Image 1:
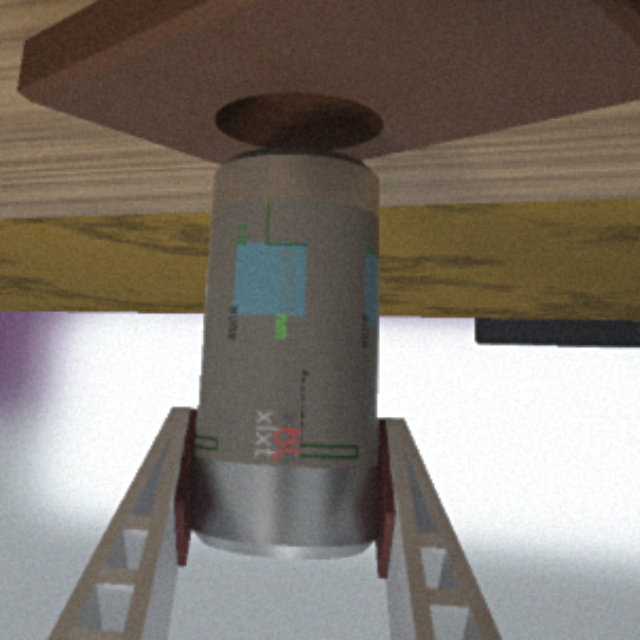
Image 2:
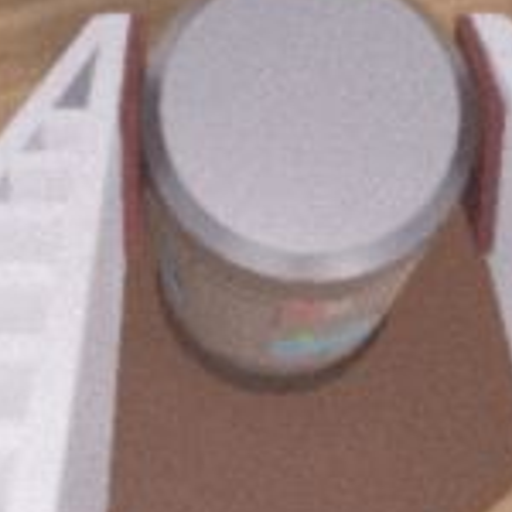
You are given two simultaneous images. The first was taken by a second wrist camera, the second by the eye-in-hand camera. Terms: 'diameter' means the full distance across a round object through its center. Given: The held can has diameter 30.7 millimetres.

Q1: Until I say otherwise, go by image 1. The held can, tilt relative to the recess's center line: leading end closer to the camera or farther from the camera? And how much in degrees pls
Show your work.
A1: If it were straight, the held can would be seen about 73° from end-on
It's seen about 73° from end-on
Its rear end leans 73 - 73 = 0°
Answer: 0°
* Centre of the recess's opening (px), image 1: [298, 125]
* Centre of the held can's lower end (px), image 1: [296, 170]
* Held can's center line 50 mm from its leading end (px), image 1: [286, 454]
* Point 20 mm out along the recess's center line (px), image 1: [294, 228]
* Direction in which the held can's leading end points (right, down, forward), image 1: [0.05, -0.95, 0.30]
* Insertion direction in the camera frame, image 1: [0.05, -0.95, 0.29]
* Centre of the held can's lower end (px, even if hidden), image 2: [277, 255]
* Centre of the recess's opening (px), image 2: [274, 273]
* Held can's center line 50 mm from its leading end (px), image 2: [300, 147]
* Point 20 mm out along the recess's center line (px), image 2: [281, 240]
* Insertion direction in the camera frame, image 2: [0.00, 0.38, 0.93]
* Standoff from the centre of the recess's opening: 8.8 mm
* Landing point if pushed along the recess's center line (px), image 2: [274, 269]
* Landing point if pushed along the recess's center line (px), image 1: [298, 126]
